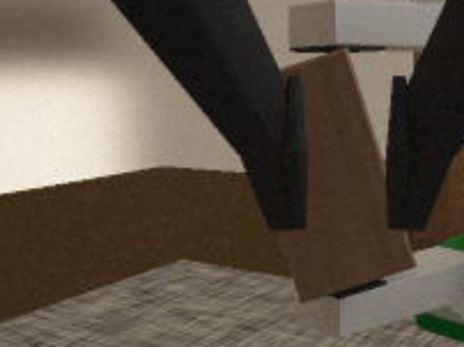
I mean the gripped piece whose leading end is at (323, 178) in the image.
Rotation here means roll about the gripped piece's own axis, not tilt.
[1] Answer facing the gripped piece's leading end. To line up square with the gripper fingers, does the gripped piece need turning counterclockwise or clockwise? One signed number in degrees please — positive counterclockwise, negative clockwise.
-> -17.2
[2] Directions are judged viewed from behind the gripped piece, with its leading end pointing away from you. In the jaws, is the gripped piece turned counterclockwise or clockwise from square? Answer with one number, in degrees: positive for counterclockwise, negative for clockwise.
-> -17.2
